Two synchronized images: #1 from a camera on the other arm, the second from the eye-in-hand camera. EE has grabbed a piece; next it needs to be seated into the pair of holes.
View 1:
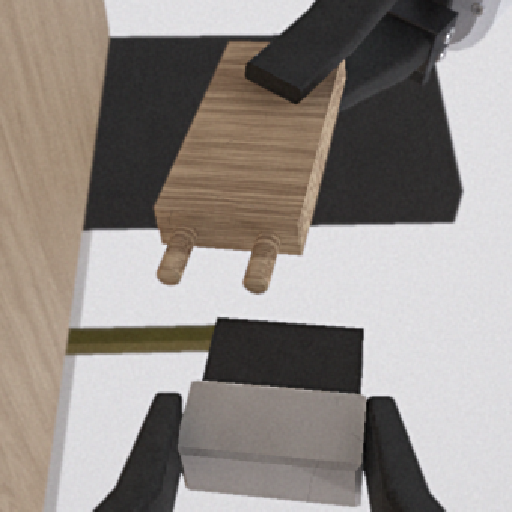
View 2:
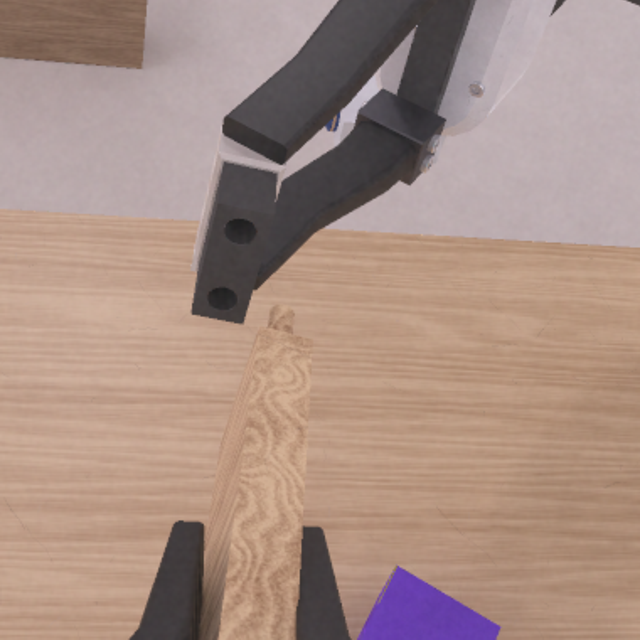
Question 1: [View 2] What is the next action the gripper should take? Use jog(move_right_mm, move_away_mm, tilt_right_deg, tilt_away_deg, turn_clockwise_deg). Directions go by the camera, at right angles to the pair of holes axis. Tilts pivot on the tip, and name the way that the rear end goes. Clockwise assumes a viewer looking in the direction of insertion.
jog(-9.5, -17.6, 2, 3, -2)

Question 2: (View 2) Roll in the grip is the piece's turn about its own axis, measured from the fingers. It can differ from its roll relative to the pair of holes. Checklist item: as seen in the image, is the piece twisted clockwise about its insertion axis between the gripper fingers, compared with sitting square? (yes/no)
Yes
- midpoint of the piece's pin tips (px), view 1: [210, 283]
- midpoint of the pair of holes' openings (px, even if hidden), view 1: [291, 339]
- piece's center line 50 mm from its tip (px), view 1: [263, 131]
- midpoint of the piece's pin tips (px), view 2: [270, 344]
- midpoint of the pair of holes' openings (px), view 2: [231, 266]
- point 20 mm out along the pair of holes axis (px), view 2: [223, 332]
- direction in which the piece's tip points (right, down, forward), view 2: [0.08, -0.54, 0.84]
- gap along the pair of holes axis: 3.1 mm
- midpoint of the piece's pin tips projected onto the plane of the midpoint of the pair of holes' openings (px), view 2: [271, 334]
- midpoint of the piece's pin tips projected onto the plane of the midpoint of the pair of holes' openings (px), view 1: [207, 295]

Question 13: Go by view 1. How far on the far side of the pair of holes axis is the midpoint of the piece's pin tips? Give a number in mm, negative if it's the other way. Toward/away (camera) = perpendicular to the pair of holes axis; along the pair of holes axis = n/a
-8.6

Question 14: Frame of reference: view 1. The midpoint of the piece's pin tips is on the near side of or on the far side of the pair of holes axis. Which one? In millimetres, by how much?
near side, 8.6 mm

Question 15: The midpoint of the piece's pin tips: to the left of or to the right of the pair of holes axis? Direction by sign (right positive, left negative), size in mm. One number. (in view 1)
-18.0
